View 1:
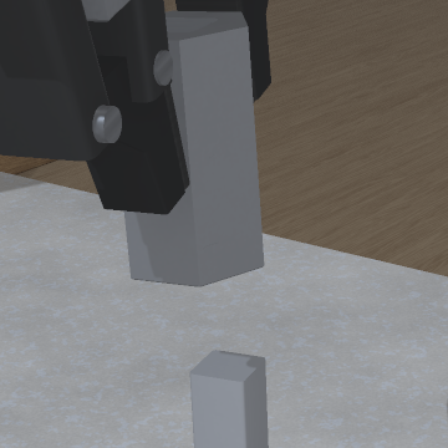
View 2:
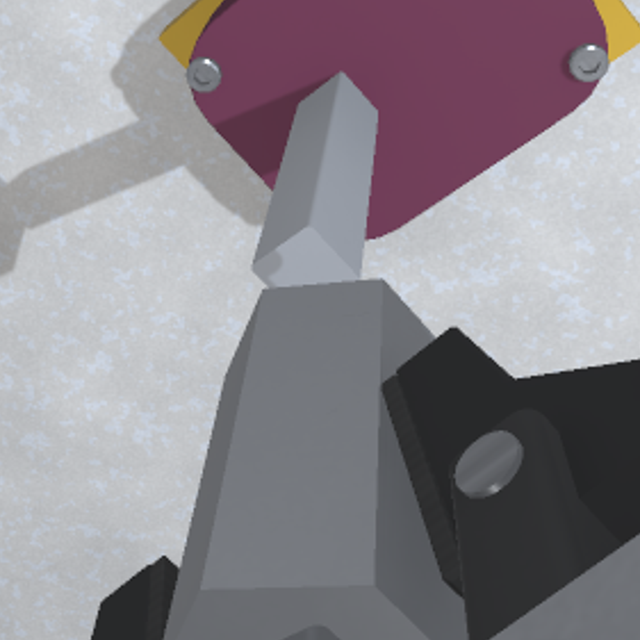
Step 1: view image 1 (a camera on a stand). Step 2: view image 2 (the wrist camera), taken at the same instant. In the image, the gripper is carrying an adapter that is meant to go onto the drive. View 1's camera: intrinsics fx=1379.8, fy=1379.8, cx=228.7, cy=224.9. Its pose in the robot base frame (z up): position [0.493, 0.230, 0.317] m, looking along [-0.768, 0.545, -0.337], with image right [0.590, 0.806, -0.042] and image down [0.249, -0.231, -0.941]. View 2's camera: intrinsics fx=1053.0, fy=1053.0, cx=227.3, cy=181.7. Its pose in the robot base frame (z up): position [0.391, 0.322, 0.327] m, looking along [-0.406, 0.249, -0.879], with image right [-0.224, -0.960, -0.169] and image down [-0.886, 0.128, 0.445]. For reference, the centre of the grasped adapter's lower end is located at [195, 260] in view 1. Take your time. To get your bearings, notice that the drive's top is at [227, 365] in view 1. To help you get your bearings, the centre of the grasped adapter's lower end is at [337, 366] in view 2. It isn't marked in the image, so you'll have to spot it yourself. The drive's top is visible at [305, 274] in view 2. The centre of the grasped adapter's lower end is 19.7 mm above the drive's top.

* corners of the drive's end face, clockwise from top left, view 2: [248, 267], [309, 224], [362, 281], [301, 321]

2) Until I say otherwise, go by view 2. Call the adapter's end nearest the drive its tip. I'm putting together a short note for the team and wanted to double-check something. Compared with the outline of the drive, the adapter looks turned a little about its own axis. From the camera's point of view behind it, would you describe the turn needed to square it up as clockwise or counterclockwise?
Counterclockwise

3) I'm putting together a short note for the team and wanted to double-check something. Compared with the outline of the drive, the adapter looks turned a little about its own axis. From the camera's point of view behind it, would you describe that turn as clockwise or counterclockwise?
Clockwise
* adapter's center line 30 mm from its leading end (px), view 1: [179, 67]
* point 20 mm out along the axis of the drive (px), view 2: [284, 378]
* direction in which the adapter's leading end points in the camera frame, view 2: [0.14, -0.46, 0.87]
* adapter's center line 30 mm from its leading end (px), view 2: [316, 614]

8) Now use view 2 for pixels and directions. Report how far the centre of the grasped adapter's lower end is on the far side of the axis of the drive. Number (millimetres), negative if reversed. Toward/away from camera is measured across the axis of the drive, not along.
-2.4

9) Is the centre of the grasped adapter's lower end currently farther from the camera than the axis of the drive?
no

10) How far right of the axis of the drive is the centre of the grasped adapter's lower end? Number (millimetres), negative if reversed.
5.0

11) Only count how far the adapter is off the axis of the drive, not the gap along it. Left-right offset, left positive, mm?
-5.0 mm

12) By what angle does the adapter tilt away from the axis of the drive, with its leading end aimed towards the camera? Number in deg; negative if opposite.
1

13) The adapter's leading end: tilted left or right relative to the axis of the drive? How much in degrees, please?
left, 2 deg

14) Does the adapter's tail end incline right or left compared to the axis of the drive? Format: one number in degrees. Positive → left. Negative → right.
-2
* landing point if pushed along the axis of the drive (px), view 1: [202, 376]
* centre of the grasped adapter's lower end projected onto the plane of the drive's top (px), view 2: [350, 264]

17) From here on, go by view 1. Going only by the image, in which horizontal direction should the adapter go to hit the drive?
Rightward

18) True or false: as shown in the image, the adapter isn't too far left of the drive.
False
